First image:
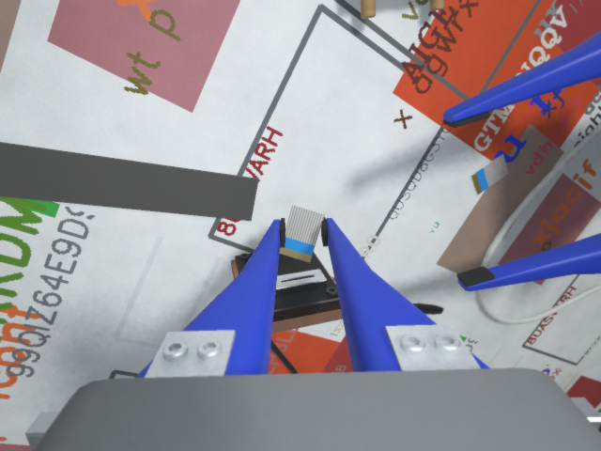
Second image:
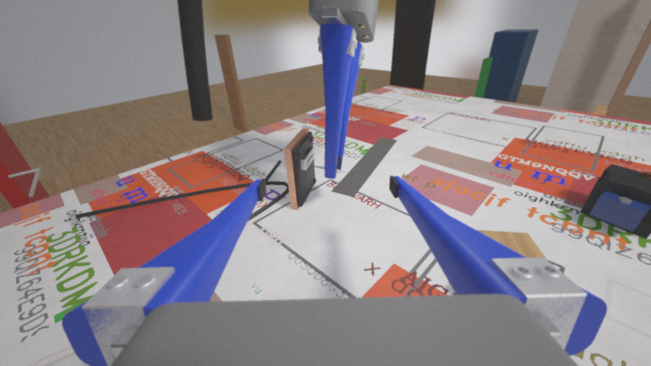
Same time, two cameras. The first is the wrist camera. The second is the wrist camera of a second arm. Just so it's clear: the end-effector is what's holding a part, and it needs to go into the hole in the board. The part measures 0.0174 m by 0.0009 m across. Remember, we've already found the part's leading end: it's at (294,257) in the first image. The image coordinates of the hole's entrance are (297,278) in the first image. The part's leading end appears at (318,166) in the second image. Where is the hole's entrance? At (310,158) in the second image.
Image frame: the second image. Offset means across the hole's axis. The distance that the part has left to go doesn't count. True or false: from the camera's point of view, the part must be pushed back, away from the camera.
False
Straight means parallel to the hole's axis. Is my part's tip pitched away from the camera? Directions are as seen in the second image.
Yes.
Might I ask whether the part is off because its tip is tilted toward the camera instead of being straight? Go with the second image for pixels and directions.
No
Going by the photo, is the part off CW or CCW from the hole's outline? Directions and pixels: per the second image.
It's off 24° CW.
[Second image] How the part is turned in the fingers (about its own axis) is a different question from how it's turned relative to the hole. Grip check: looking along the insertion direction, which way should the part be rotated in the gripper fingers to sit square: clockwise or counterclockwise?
Counterclockwise
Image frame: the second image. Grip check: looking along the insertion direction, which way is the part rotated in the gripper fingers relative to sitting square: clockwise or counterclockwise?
Clockwise
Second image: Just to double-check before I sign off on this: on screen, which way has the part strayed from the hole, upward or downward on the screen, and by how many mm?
Downward, 7 mm
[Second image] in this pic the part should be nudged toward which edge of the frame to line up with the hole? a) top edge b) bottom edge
a
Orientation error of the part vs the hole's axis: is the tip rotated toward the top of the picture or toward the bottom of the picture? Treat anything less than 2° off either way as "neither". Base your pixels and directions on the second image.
up
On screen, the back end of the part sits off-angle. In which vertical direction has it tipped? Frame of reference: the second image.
Down
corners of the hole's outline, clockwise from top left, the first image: (280,280), (313,274), (314,276), (281,282)
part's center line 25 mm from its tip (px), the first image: (307,214)
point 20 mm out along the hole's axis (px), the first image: (297,244)
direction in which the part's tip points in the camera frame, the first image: [-0.27, 0.91, 0.31]
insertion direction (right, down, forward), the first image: [0.01, 0.91, 0.41]
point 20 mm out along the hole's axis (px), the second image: (330,160)
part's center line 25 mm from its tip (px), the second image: (341,172)
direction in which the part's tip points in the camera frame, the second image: [-0.85, -0.25, 0.46]
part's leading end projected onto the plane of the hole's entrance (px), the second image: (310,165)
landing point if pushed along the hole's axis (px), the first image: (294,271)
